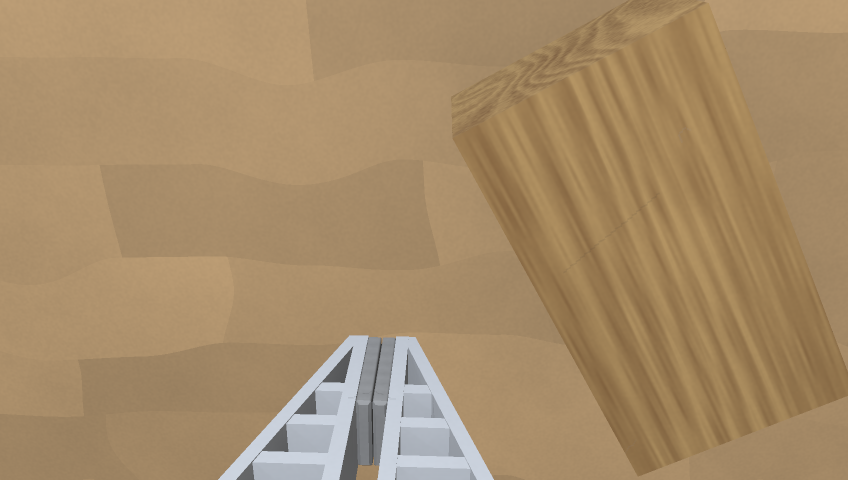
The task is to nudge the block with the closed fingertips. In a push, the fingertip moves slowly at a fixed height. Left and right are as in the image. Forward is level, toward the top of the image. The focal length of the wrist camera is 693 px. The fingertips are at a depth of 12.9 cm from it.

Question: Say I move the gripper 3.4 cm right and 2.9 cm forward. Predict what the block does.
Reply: It slides, and turns clockwise by about 25° (seen from above).

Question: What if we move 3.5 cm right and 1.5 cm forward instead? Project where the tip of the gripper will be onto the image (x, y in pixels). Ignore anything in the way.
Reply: [582, 297]

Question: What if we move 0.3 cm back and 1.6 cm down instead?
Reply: [389, 337]

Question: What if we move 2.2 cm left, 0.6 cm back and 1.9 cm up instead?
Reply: [242, 455]

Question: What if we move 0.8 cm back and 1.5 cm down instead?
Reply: [389, 357]
